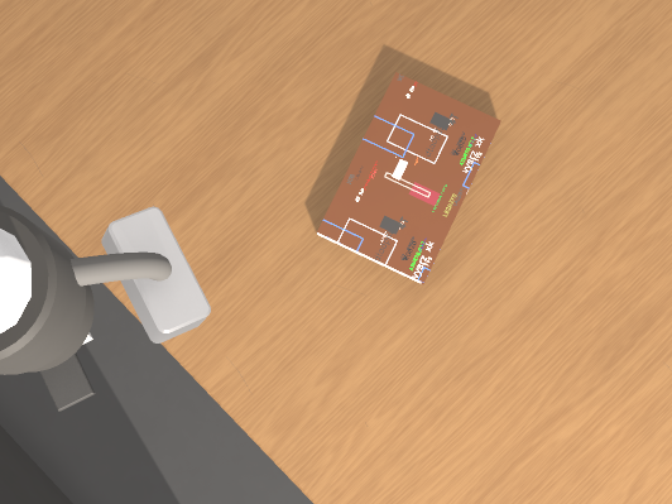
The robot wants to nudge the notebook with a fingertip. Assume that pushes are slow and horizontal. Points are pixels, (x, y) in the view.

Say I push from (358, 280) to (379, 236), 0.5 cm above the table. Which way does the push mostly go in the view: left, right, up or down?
up

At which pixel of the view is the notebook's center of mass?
(409, 177)

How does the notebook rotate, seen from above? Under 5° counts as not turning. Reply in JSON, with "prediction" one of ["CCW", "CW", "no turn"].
{"prediction": "no turn"}
